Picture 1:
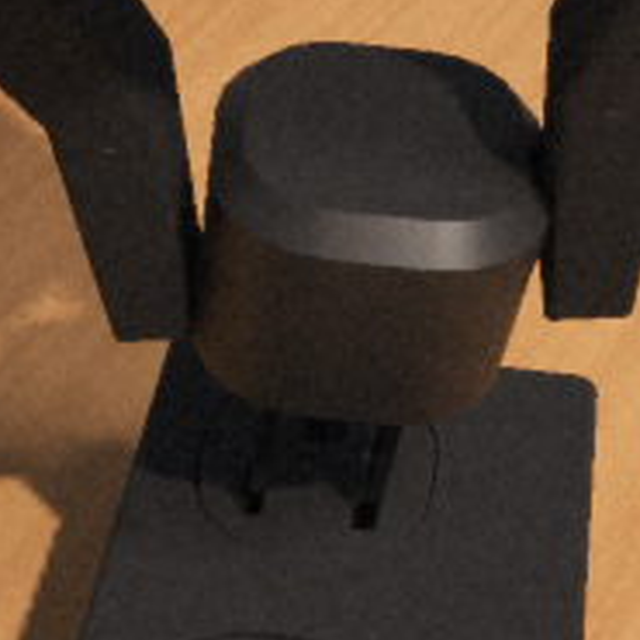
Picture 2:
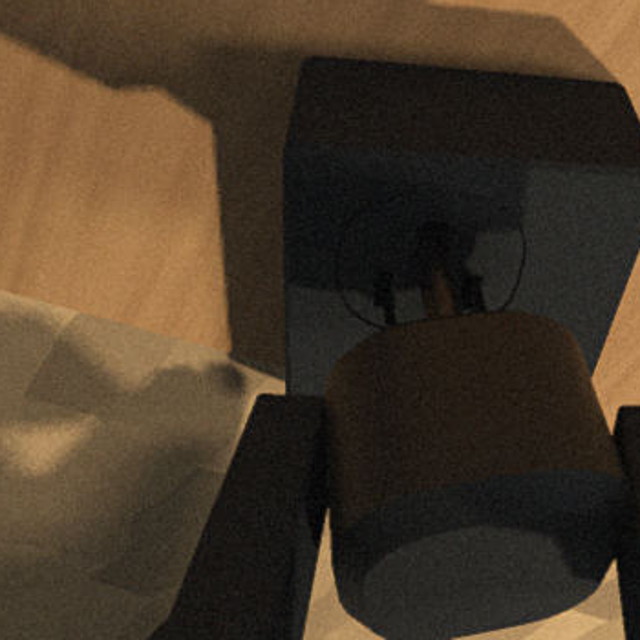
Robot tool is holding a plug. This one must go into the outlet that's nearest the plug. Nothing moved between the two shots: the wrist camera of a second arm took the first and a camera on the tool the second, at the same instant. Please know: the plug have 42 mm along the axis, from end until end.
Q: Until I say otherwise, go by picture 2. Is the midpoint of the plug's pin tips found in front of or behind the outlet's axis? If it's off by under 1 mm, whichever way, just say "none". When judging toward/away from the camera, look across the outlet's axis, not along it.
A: none
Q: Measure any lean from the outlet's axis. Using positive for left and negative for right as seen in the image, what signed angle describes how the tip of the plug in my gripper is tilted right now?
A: 6°
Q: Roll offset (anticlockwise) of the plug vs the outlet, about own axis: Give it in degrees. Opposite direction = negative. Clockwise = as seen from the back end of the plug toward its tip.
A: 7
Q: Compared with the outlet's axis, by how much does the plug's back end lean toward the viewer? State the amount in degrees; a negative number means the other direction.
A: -1
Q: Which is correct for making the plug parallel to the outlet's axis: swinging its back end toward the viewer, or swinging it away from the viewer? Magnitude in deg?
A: Toward, 1°
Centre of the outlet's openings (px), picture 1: [316, 461]
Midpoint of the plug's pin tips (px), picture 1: [317, 443]
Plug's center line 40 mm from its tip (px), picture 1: [381, 147]
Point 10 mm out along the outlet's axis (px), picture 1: [319, 398]
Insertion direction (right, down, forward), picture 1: [0.05, 0.61, 0.79]
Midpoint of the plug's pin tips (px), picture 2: [431, 281]
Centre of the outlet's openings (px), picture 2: [430, 268]
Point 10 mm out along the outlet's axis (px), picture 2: [433, 320]
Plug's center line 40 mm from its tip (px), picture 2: [486, 561]
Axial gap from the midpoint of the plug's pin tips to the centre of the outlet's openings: 0.003 m
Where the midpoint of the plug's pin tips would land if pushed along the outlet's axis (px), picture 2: [431, 267]
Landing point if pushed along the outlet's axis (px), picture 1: [316, 460]
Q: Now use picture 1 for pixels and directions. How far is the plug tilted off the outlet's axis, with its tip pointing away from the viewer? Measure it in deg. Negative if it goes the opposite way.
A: 1
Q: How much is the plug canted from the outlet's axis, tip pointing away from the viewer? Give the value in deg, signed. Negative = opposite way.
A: 1
